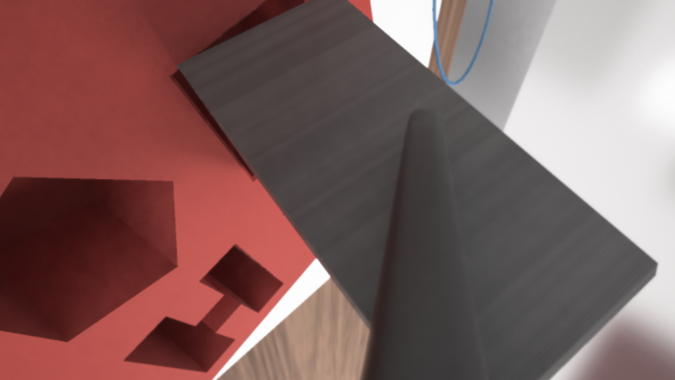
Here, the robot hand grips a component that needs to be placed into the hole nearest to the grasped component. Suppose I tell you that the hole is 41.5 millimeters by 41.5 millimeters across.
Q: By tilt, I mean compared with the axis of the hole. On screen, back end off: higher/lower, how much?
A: Lower, 13.8°
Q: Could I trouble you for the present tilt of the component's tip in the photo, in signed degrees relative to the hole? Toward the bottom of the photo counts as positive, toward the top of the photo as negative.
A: -13.8°
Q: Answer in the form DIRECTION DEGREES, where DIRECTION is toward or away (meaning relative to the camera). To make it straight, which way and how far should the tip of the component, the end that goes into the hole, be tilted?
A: toward 7.9
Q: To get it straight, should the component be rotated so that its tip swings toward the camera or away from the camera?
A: Toward the camera
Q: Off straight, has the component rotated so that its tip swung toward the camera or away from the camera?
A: Away from the camera
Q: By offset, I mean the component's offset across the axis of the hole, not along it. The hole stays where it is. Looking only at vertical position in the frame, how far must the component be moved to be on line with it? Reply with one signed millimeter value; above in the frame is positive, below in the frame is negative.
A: -1 mm
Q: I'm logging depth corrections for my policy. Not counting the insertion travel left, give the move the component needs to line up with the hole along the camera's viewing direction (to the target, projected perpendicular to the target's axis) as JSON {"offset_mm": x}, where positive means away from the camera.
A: {"offset_mm": 3}
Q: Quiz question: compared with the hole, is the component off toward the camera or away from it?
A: Toward it
